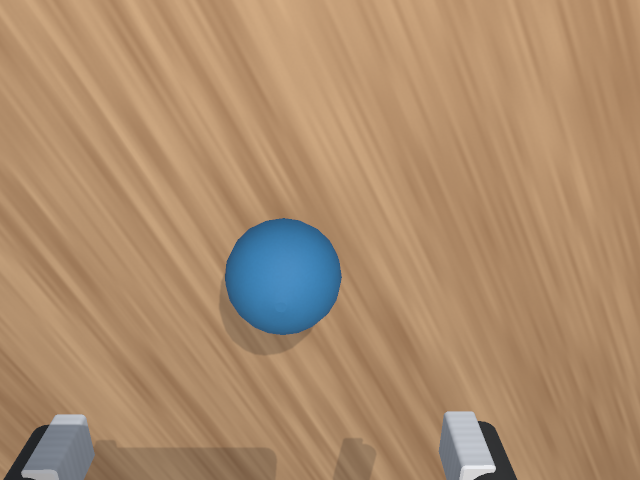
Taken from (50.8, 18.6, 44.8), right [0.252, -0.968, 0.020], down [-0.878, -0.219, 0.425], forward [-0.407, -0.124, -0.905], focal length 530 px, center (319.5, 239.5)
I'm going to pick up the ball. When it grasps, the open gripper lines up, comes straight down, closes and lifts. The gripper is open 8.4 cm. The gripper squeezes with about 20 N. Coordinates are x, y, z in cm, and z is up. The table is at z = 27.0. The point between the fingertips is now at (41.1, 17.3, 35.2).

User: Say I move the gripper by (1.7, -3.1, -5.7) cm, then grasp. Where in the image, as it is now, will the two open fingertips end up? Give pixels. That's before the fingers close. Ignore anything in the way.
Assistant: (256, 284) and (508, 283)

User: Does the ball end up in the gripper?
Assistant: No

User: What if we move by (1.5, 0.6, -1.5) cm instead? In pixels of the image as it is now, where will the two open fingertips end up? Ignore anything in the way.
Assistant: (94, 342) and (427, 340)

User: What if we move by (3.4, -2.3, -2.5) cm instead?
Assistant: (226, 282) and (544, 281)

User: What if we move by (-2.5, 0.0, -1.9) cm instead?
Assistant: (108, 447) and (397, 445)

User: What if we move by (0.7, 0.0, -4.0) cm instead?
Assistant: (141, 318) and (419, 317)
